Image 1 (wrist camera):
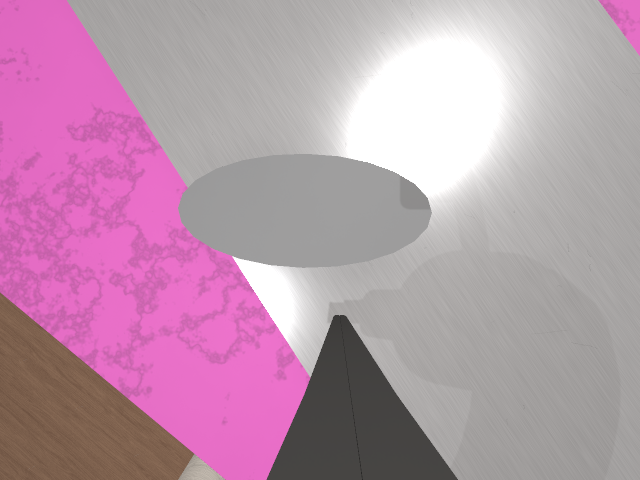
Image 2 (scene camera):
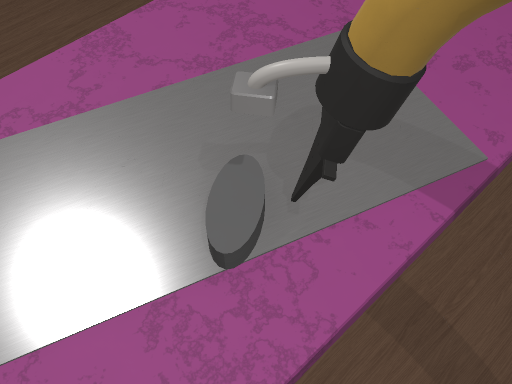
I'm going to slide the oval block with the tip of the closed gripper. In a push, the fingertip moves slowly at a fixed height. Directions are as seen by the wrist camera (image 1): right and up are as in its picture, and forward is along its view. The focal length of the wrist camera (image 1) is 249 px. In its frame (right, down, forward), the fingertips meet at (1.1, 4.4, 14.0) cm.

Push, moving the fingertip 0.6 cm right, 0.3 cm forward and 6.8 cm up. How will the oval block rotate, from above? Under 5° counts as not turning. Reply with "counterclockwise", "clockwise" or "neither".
counterclockwise

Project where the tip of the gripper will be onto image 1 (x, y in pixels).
(350, 199)

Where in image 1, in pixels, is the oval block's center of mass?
(306, 214)
